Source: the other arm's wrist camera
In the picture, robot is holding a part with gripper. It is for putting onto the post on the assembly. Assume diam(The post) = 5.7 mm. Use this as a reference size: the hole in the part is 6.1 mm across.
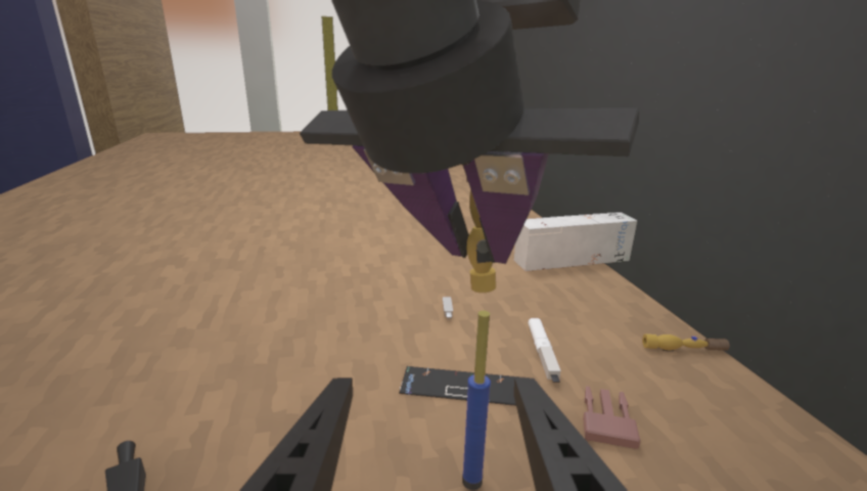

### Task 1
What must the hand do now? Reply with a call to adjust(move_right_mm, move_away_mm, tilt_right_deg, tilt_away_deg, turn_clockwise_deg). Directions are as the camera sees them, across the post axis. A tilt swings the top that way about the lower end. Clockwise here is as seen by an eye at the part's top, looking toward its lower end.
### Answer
adjust(1.0, -0.6, 7, -3, 0)

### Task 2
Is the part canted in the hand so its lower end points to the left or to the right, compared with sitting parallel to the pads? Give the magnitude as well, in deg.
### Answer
right, 3°
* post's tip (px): (484, 313)
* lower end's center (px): (483, 288)
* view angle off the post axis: 60°
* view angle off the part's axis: 66°
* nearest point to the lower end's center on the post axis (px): (485, 288)
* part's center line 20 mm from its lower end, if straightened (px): (486, 249)
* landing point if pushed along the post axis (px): (481, 312)
